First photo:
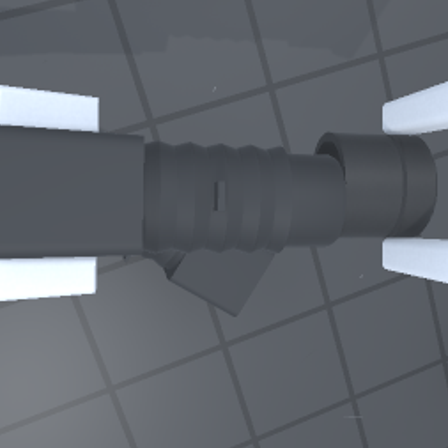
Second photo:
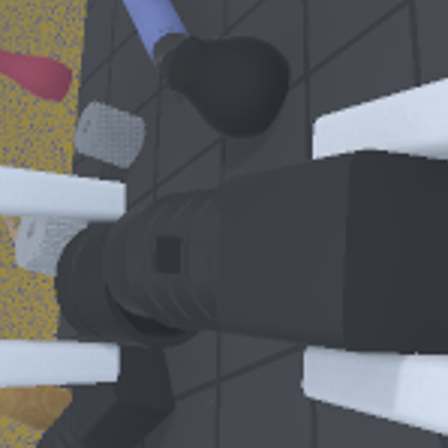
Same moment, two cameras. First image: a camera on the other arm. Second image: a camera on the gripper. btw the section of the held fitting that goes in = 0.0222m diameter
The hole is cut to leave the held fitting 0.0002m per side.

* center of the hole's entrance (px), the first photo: (326, 185)
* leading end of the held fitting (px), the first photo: (330, 201)
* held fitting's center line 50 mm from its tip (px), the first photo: (117, 196)
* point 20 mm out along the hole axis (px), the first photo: (247, 184)
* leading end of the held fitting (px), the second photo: (149, 261)
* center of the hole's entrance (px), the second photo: (163, 281)
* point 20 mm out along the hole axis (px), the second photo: (221, 281)
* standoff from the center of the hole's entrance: 0.3 mm
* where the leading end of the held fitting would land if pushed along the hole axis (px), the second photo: (148, 261)
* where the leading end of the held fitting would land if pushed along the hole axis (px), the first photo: (331, 201)

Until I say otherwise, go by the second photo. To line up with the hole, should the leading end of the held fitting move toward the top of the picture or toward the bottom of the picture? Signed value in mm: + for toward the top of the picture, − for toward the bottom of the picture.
-4.2

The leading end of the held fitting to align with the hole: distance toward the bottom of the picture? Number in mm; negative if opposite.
4.2

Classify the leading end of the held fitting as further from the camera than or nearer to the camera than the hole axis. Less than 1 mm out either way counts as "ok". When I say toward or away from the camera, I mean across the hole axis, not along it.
nearer

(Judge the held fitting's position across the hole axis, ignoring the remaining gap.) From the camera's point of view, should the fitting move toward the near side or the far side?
Toward the far side.
